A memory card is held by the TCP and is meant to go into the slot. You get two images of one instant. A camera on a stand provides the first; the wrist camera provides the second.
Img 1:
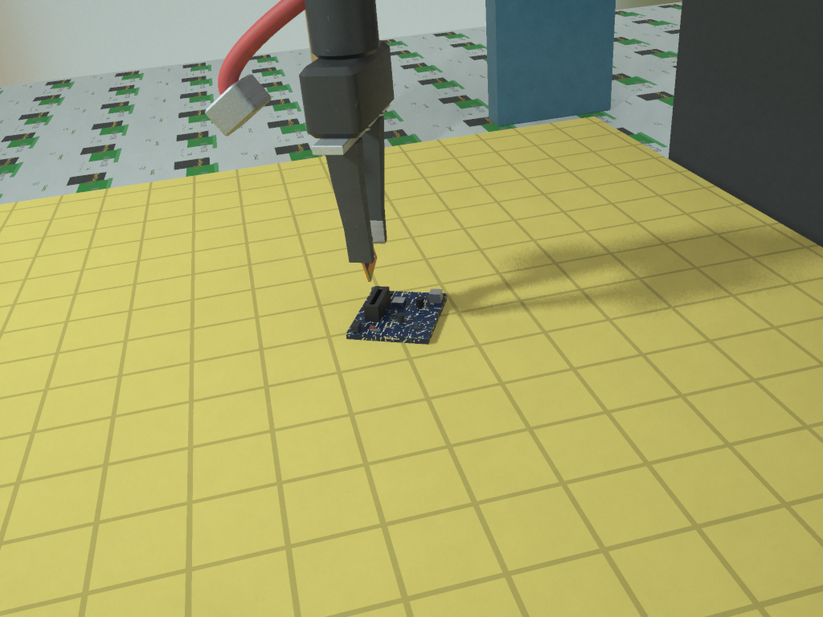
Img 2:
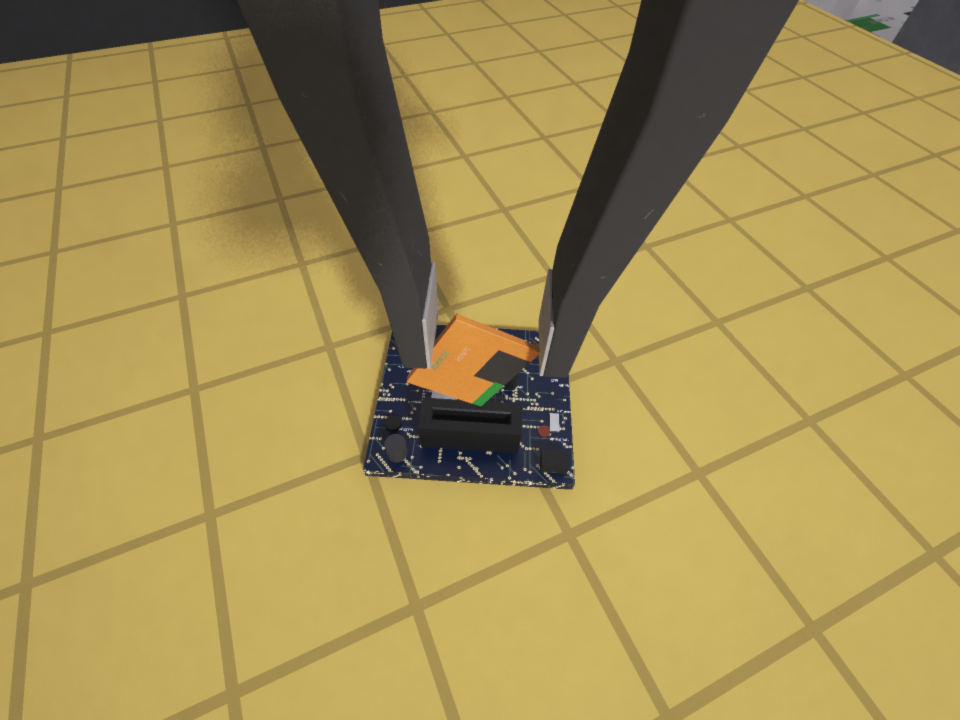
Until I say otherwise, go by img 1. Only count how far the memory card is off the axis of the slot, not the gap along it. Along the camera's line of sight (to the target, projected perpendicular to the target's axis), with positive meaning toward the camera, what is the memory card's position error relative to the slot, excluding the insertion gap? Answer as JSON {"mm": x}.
{"mm": -8}
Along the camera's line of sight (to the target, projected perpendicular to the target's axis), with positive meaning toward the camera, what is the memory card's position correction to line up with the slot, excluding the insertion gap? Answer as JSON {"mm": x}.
{"mm": 8}
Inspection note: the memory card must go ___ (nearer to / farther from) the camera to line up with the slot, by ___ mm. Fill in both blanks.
Nearer to, 8 mm
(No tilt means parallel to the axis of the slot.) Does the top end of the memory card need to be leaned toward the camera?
No
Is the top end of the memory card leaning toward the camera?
Yes
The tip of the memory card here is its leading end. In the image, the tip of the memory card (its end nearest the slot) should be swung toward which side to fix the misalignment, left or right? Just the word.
left
